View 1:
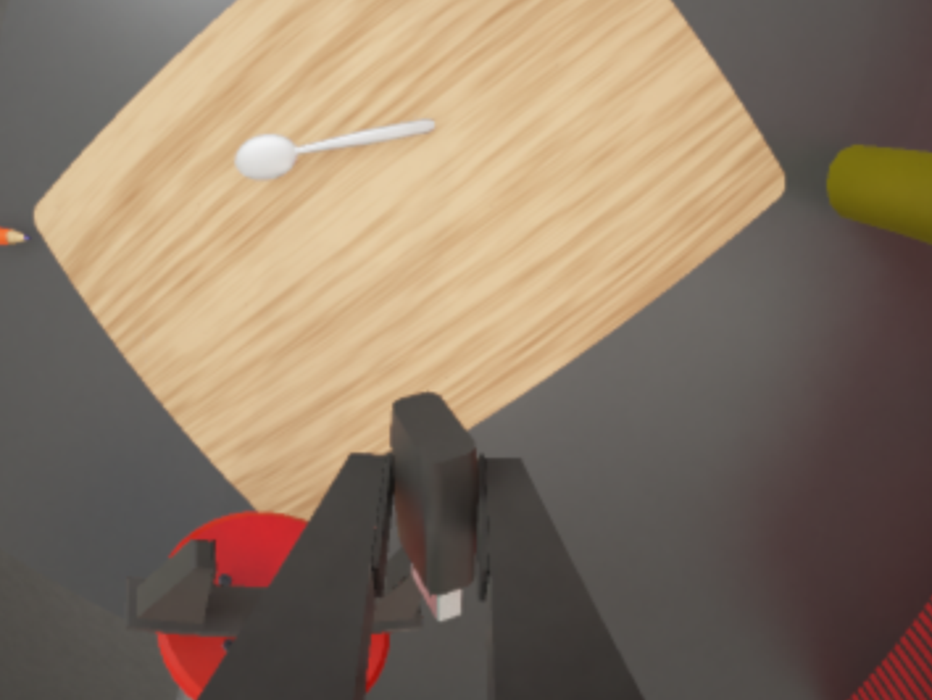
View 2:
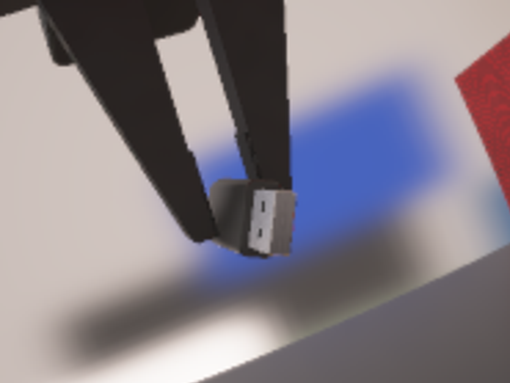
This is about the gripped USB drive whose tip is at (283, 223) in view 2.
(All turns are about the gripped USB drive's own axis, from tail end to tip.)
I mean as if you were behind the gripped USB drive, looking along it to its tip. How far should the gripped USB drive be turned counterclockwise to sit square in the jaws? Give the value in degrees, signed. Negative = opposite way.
-26
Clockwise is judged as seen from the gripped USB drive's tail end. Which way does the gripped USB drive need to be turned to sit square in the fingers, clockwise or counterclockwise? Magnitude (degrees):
Clockwise, 26°
